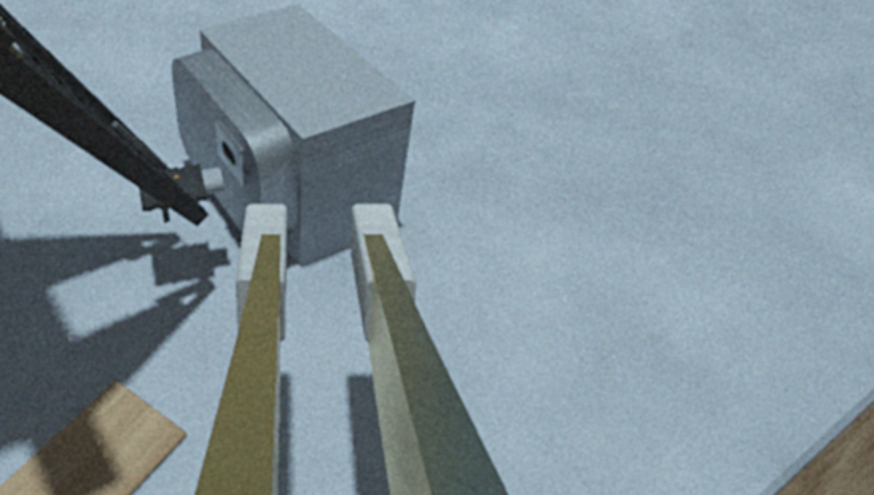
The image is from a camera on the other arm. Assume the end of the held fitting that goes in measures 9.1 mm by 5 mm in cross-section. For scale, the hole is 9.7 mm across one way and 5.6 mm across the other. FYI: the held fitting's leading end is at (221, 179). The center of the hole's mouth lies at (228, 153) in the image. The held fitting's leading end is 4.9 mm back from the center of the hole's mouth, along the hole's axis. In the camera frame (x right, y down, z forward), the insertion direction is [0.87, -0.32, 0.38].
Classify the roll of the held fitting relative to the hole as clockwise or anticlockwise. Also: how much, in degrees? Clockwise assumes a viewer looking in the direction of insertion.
2 degrees anticlockwise

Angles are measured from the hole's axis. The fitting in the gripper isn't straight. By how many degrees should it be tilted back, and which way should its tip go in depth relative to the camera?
14°, tip away from the camera

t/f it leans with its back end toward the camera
false

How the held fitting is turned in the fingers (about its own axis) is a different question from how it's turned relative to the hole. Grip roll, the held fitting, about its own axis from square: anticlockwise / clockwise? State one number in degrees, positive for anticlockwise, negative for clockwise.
0

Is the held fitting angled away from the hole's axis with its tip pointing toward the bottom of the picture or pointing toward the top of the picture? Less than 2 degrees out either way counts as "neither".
Down
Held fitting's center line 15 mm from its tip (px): (175, 186)
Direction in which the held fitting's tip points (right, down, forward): [0.97, -0.17, 0.16]
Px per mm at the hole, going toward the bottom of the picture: 3.1
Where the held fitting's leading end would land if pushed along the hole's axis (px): (235, 174)
